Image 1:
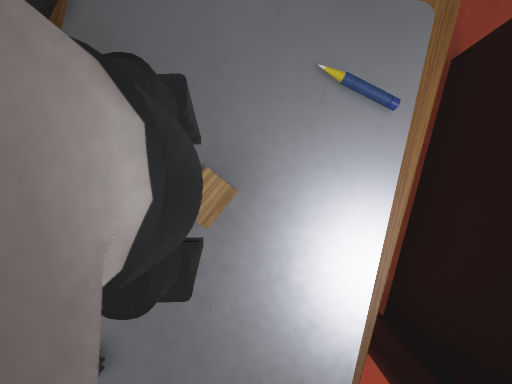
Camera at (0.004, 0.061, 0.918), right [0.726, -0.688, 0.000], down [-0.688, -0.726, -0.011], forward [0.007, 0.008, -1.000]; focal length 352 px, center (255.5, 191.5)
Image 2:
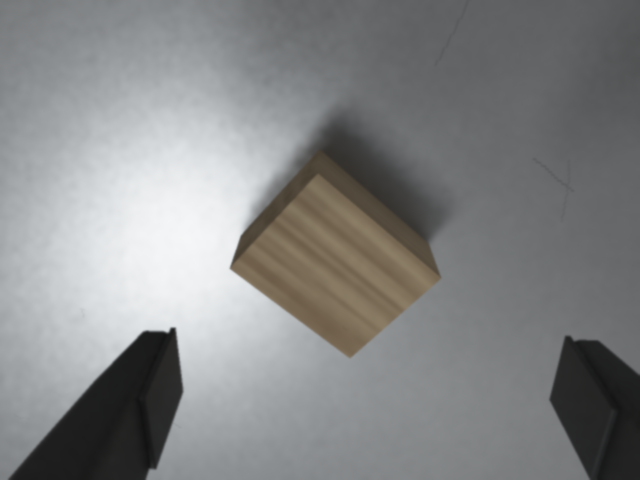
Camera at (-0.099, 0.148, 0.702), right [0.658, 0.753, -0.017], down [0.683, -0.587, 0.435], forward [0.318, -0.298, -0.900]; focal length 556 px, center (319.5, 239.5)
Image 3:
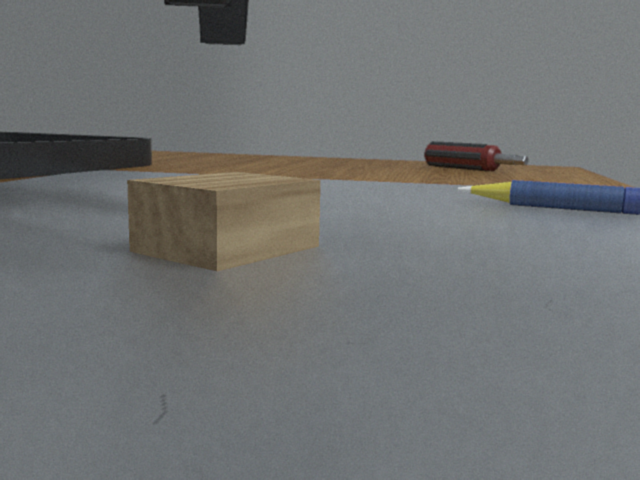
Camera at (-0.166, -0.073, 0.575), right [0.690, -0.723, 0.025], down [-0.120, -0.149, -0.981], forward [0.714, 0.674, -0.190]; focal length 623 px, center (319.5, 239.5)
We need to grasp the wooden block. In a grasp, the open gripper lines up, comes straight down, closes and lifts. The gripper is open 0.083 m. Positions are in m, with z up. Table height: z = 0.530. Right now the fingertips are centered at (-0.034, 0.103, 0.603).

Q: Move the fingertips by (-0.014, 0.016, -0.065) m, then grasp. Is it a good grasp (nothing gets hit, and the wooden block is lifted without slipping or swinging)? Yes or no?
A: No

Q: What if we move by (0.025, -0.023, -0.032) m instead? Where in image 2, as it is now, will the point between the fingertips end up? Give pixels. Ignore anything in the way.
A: (352, 386)

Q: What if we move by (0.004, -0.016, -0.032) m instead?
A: (324, 330)

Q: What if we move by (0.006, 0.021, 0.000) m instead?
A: (460, 328)

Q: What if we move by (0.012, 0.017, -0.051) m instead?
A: (426, 251)
